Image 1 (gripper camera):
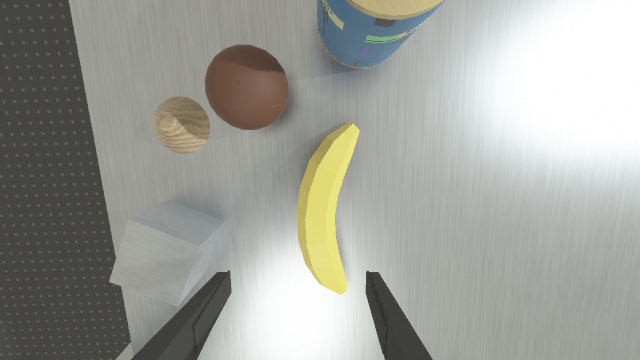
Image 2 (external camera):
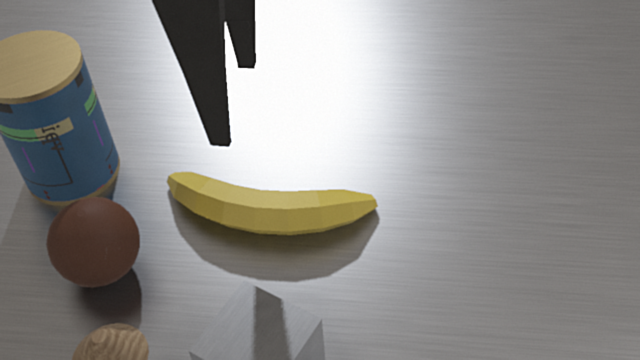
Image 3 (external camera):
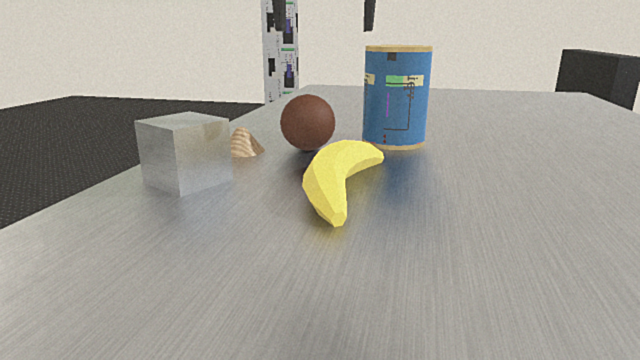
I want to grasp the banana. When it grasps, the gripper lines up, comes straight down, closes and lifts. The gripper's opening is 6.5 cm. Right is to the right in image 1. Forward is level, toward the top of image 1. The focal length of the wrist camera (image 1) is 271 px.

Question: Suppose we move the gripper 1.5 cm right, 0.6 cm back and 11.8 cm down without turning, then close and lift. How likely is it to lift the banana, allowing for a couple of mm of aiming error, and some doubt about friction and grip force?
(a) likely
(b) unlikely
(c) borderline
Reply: a

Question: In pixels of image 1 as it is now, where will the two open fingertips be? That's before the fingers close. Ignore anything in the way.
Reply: (289, 215) and (360, 216)
